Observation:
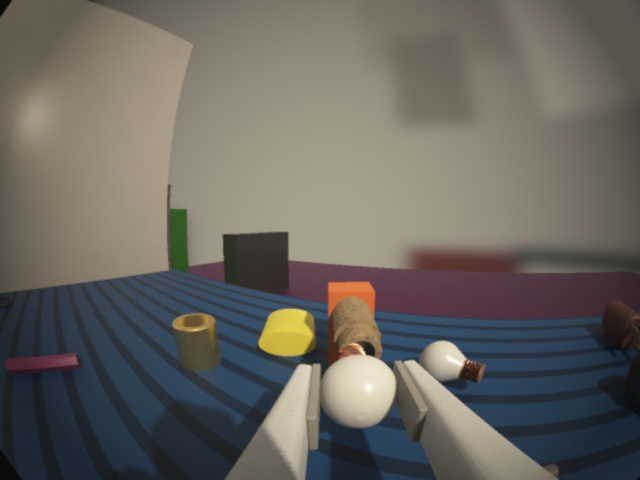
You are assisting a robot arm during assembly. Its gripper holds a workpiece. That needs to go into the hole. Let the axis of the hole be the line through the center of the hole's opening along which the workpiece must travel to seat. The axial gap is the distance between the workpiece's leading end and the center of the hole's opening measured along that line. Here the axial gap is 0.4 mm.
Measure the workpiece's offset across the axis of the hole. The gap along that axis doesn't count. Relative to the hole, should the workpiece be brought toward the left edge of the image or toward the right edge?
It should be brought toward the right edge.
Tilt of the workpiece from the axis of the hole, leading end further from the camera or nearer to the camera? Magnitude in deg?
further, 2°
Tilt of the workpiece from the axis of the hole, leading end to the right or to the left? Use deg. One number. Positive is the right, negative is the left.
-1
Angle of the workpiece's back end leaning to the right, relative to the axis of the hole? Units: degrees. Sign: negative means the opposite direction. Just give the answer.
+1
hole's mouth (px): (360, 353)
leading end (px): (351, 354)
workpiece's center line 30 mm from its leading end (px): (359, 396)
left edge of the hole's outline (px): (346, 356)
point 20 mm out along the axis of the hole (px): (367, 380)
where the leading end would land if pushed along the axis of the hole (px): (351, 354)
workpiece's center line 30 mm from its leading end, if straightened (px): (359, 399)
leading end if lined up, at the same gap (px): (361, 353)
